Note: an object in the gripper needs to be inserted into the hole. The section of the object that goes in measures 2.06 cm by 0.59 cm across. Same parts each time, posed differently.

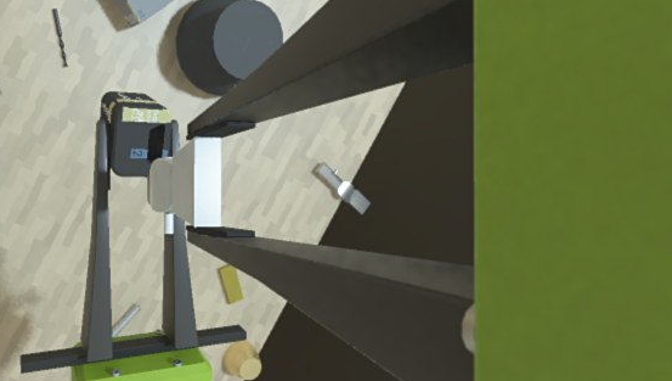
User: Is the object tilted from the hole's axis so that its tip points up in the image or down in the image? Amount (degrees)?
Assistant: 20 deg down

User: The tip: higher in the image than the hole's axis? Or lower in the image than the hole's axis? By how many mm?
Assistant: 11.6 mm lower

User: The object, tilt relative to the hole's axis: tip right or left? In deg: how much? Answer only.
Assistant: 1 deg left

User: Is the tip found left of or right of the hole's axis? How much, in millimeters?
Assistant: 9.2 mm left

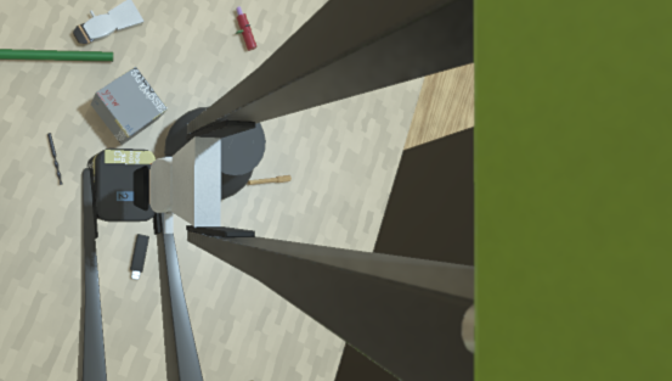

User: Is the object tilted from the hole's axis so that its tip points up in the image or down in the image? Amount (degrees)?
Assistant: 0 deg

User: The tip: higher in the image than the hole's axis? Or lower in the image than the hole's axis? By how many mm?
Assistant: 0.0 mm

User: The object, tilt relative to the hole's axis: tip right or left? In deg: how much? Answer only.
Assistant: 0 deg

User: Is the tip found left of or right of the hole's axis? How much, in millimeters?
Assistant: 0.0 mm

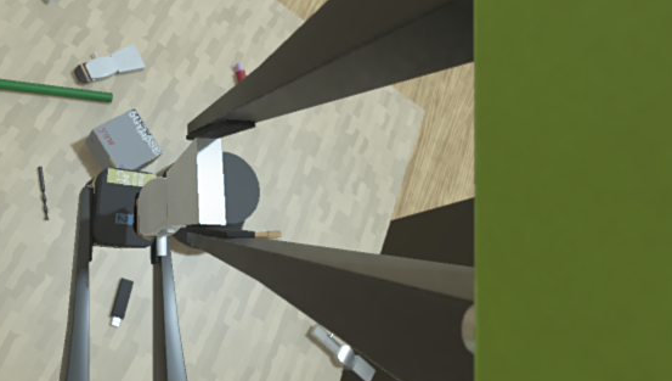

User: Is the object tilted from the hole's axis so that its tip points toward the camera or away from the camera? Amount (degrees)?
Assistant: 5 deg toward

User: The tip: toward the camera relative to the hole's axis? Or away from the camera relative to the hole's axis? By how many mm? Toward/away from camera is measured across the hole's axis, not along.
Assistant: 5.4 mm toward

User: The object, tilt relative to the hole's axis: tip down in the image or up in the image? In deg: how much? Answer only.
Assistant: 6 deg down

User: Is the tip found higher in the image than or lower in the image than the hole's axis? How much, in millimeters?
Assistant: 2.9 mm lower

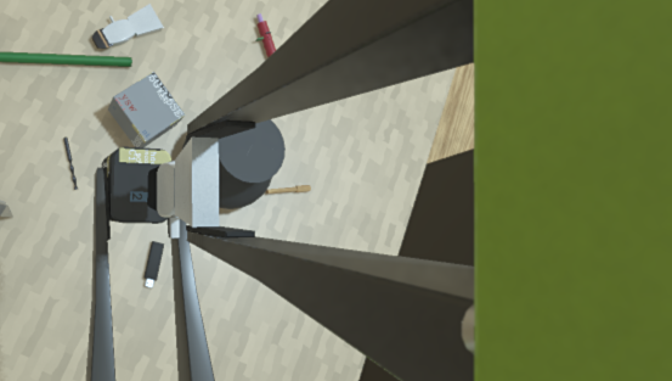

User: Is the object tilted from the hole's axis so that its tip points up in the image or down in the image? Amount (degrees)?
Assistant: 1 deg down

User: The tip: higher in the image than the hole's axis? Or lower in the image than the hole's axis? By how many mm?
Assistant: 2.6 mm lower

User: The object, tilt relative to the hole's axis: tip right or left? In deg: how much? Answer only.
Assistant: 2 deg right

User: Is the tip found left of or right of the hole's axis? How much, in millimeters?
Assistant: 0.4 mm left

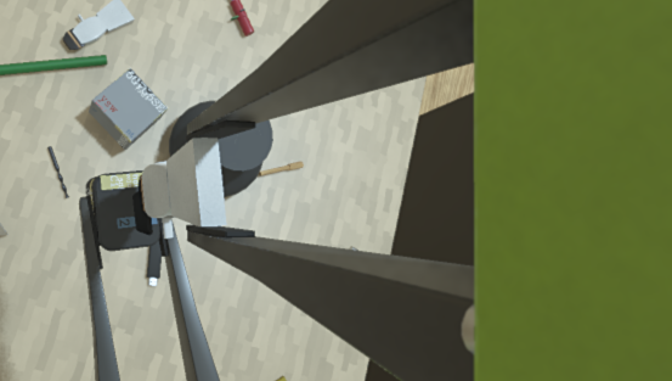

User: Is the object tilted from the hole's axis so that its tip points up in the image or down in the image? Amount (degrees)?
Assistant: 3 deg down

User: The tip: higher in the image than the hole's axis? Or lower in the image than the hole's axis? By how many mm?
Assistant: 8.5 mm higher

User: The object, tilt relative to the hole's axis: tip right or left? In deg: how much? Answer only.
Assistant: 5 deg left

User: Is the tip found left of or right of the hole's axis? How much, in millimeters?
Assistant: 1.2 mm left

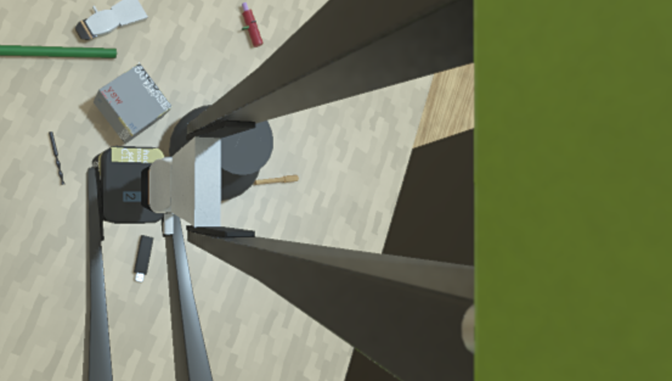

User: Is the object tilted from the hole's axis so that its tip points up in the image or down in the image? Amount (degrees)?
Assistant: 0 deg

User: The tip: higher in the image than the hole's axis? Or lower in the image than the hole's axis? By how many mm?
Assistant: 0.0 mm

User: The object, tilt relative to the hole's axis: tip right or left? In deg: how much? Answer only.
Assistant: 0 deg

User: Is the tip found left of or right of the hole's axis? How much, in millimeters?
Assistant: 1.0 mm left

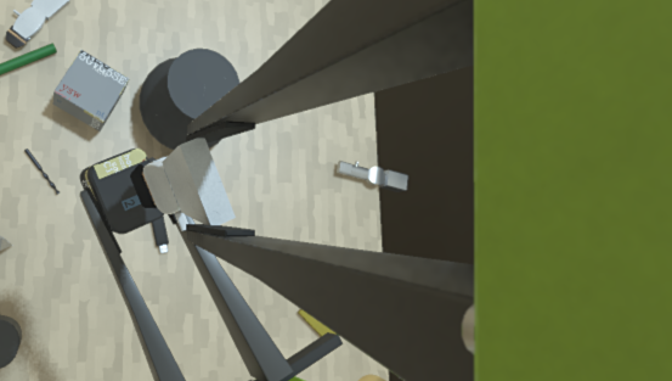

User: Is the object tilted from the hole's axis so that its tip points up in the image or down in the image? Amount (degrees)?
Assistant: 0 deg

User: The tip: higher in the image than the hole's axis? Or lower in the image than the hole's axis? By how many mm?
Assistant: 0.4 mm higher

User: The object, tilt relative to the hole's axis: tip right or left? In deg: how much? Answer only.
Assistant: 0 deg

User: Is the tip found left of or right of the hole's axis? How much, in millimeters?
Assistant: 0.4 mm right

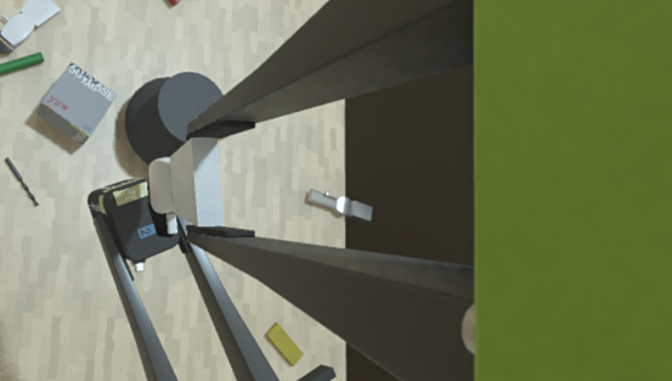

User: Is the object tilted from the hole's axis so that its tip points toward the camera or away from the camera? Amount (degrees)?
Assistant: 6 deg away

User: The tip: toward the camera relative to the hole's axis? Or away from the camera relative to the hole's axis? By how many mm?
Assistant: 8.4 mm toward

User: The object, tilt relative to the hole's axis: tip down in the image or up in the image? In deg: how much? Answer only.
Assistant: 0 deg

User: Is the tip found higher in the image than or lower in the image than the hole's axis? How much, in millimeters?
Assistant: 14.1 mm higher
